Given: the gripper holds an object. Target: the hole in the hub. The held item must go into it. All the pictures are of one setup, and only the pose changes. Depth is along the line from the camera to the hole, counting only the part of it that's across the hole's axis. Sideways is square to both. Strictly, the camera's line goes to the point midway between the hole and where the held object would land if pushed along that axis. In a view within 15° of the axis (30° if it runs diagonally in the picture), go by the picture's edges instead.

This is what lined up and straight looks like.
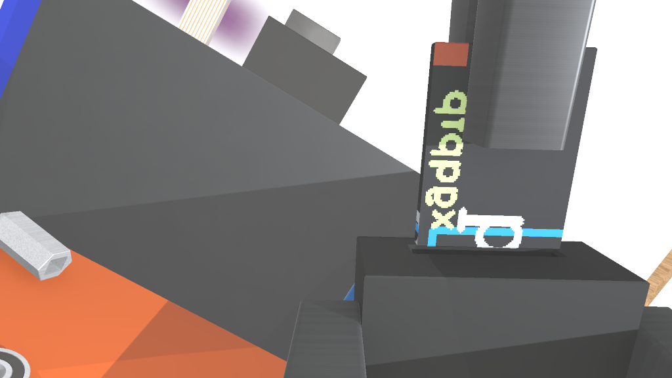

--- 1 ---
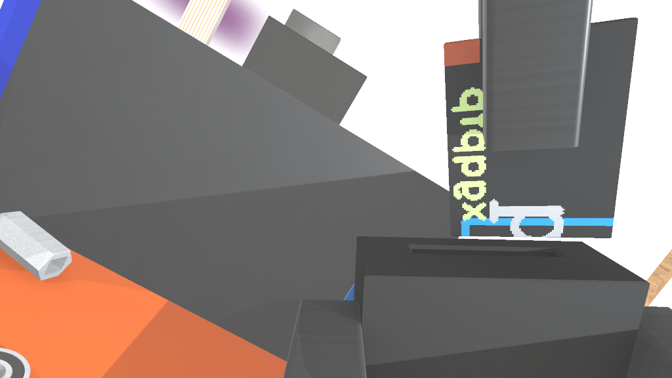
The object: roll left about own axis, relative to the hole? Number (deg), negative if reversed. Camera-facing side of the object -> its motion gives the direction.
18
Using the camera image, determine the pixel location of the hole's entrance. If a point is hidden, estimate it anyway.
[485, 250]
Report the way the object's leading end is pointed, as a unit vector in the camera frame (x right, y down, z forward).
[0.14, 0.93, 0.35]

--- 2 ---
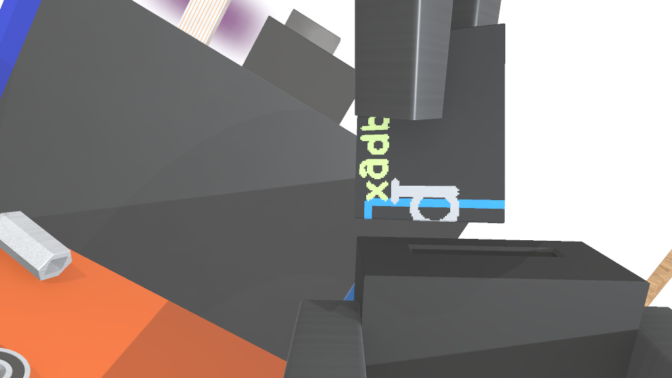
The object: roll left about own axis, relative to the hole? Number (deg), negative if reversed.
19
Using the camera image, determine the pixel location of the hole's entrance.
[485, 250]
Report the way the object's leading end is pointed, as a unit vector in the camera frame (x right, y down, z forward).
[-0.03, 1.00, -0.07]

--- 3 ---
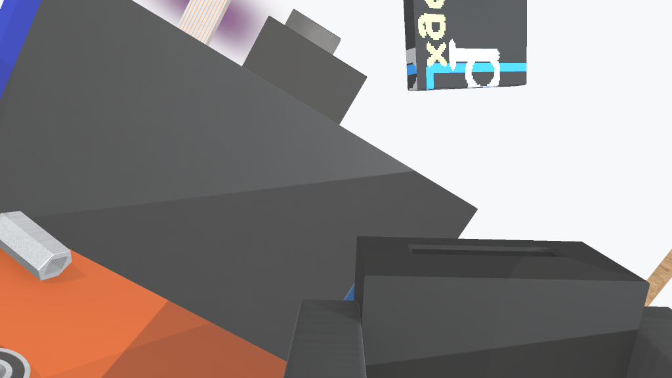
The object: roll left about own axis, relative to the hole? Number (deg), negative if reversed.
-28
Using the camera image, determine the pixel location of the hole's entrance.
[485, 250]
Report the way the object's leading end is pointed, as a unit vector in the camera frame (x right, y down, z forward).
[0.08, 0.98, 0.17]

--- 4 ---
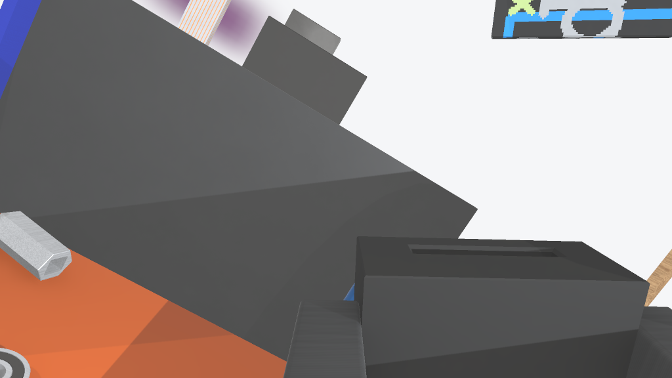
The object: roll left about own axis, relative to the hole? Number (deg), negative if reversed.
21
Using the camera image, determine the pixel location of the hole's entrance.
[485, 250]
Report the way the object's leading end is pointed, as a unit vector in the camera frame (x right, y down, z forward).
[-0.04, 0.97, 0.25]

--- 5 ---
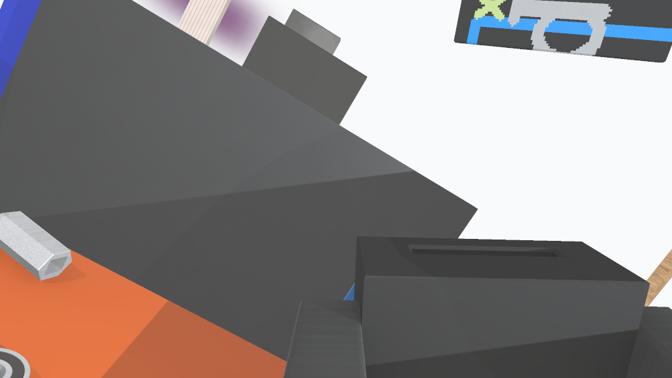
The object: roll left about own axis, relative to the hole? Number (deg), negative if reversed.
27
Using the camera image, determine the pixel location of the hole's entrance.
[485, 250]
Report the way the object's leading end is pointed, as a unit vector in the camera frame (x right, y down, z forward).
[-0.10, 0.93, 0.36]

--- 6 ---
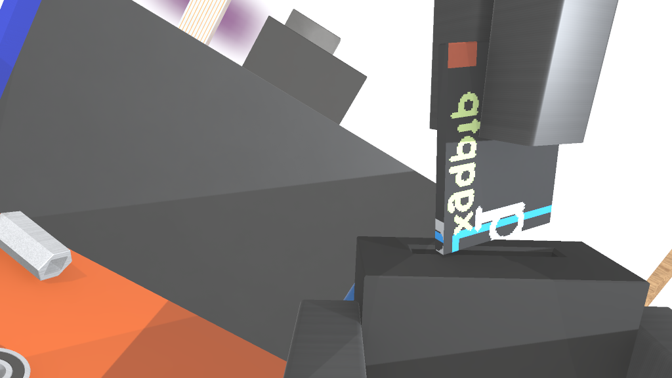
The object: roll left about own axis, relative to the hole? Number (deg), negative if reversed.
-23
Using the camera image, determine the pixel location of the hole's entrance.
[485, 250]
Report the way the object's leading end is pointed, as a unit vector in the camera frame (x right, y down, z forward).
[0.06, 0.95, 0.32]

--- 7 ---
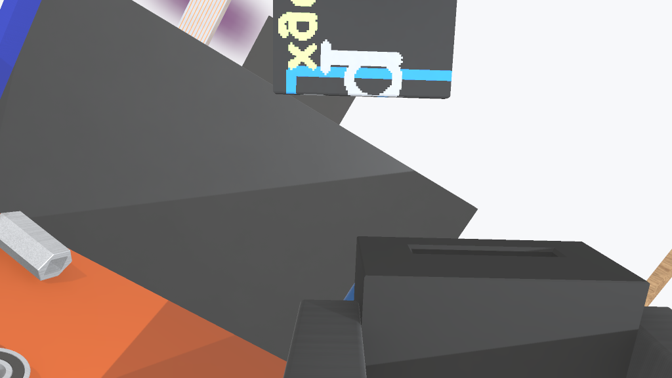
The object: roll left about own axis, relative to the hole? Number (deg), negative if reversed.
-1
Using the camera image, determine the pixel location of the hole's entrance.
[485, 250]
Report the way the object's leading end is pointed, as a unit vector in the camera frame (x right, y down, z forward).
[-0.03, 0.99, 0.16]
